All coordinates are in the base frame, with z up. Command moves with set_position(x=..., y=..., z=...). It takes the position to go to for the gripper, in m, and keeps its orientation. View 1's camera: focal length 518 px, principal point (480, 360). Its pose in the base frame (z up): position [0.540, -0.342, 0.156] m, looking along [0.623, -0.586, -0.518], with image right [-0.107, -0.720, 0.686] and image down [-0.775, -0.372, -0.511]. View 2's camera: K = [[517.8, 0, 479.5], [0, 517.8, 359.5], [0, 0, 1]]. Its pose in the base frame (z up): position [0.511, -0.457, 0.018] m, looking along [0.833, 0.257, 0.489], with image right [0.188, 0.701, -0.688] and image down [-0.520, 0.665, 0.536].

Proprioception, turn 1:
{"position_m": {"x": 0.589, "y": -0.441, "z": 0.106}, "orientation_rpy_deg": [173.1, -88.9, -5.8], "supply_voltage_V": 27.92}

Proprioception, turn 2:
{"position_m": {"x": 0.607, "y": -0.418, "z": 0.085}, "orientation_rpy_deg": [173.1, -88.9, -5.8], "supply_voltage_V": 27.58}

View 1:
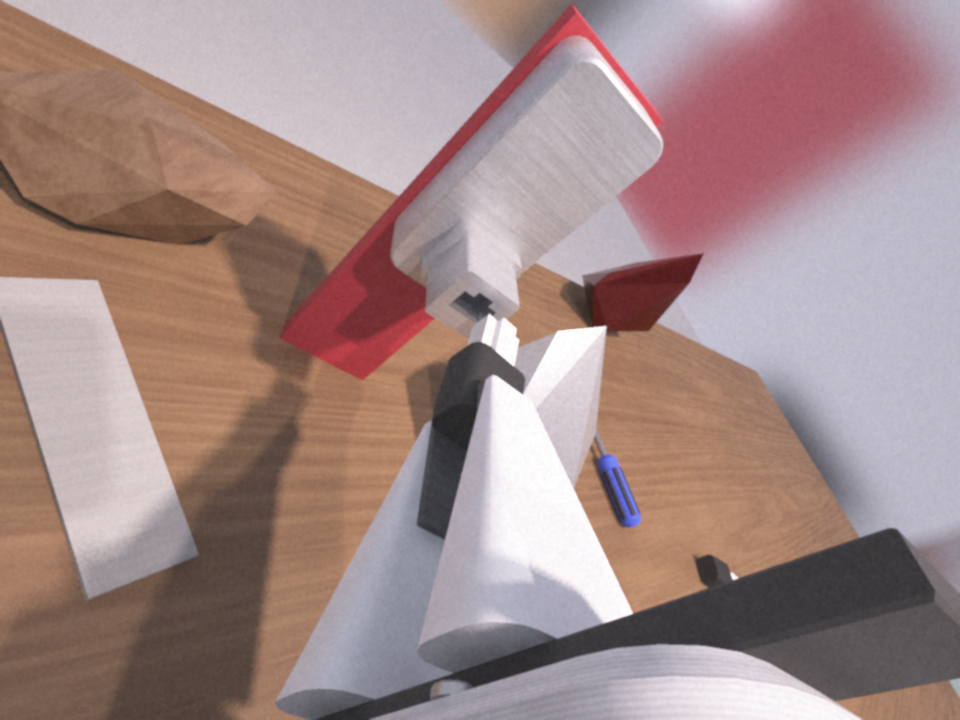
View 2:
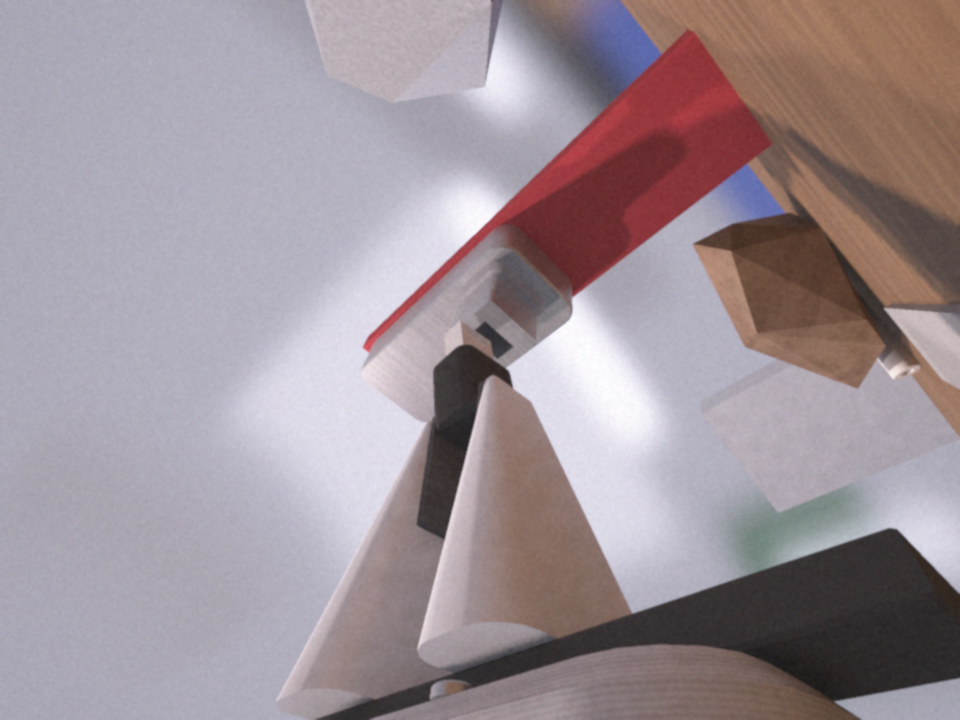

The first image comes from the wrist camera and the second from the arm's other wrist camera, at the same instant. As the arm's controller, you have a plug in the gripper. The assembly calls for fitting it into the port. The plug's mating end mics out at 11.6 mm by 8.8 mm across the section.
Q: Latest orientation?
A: [173.1, -88.9, -5.8]

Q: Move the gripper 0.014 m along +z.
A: set_position(x=0.607, y=-0.418, z=0.099)
